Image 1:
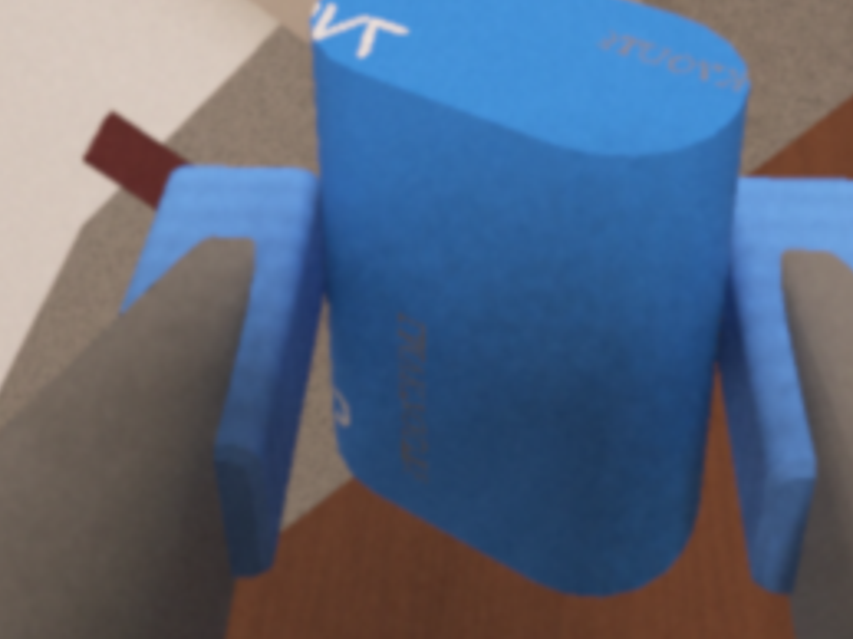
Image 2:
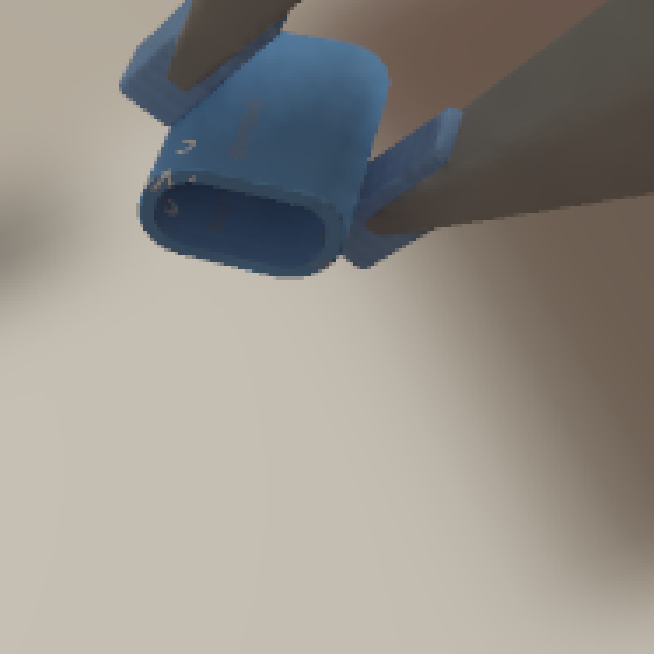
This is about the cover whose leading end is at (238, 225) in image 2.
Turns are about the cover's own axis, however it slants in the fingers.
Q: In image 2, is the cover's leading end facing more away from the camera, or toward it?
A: toward
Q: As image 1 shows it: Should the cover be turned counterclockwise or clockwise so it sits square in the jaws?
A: counterclockwise
